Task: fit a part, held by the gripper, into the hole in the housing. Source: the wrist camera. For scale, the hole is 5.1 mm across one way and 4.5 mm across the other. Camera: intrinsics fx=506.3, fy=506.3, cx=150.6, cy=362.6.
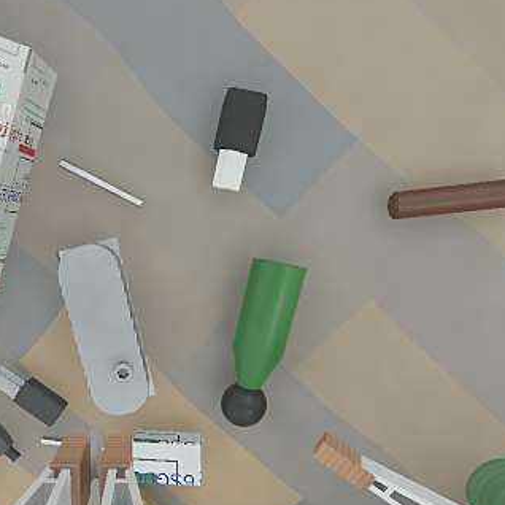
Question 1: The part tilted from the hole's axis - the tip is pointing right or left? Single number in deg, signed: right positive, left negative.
-5

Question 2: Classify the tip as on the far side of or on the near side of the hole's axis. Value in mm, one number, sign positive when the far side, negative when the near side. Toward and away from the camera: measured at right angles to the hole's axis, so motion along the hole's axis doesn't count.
+9.4

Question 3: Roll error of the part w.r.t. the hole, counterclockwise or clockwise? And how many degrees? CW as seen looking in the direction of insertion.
Hard to tell from this view: somewhere between 48 degrees clockwise and 8 degrees clockwise. I'd look again from closer, or from another side.

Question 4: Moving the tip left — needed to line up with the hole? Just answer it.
no

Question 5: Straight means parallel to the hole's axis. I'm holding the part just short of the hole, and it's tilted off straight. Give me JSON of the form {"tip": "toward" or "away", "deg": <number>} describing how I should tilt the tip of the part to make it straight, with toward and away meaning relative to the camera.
{"tip": "toward", "deg": 3}

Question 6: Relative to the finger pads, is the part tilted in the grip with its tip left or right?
left

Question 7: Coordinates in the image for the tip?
[96, 432]

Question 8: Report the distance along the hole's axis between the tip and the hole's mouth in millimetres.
Can't tell exactly from nearly end-on: about 43 to 66 mm. A side view would help.

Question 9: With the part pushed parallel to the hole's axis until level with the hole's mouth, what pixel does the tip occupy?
[107, 391]

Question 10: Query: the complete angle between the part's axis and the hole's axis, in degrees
6 degrees
